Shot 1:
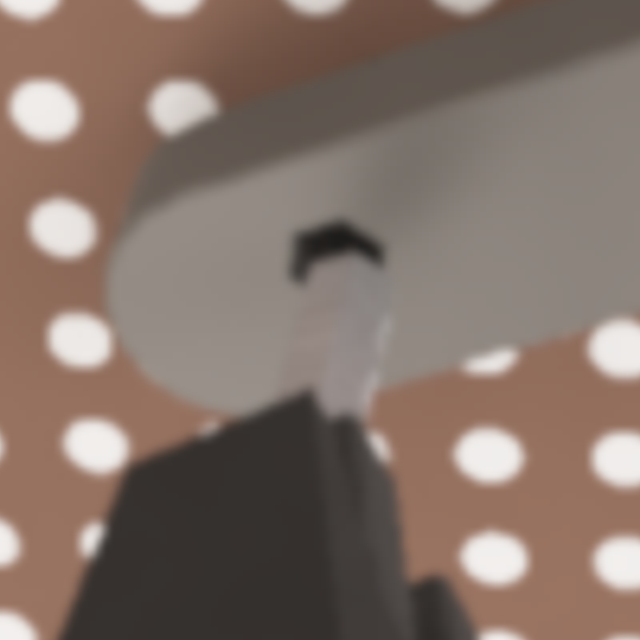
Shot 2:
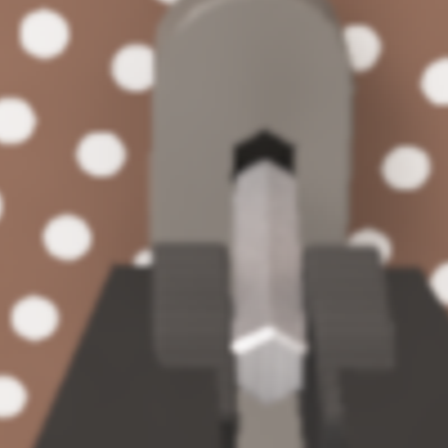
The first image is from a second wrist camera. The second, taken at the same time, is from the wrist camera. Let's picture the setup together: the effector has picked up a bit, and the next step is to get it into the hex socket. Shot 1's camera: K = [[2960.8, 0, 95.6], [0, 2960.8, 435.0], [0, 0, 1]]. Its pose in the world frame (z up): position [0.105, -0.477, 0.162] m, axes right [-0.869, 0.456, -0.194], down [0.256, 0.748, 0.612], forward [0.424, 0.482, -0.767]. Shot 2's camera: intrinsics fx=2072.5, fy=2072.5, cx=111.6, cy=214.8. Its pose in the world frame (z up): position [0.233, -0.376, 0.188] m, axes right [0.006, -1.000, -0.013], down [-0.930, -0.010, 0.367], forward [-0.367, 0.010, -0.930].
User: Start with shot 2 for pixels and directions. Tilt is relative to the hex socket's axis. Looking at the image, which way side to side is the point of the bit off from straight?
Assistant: Right
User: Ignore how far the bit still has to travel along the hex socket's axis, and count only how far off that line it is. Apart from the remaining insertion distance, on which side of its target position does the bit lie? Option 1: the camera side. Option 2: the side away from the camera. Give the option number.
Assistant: 2
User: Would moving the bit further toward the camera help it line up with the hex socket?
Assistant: Yes
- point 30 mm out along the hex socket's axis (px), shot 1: [264, 571]
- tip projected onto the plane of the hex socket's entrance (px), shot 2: [263, 178]
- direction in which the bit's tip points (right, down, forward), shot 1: [0.22, -0.66, 0.72]
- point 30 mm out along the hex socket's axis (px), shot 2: [285, 295]
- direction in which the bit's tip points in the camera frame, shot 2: [0.06, -0.32, 0.95]
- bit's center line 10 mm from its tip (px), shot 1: [325, 391]
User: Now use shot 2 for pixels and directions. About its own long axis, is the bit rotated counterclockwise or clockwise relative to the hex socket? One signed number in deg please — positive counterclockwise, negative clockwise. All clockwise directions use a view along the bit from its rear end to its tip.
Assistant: 0
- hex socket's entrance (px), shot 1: [336, 262]
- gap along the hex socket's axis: 3.2 mm
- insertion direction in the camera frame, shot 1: [0.19, -0.61, 0.77]
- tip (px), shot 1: [351, 285]
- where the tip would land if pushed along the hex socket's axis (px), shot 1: [358, 256]
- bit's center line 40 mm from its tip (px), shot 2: [268, 360]
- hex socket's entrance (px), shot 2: [264, 163]
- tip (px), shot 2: [265, 191]
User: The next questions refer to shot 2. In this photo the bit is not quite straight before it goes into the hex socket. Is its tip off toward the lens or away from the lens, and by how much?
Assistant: Away from the lens, 3°
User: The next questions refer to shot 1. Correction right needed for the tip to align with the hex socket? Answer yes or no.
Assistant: no
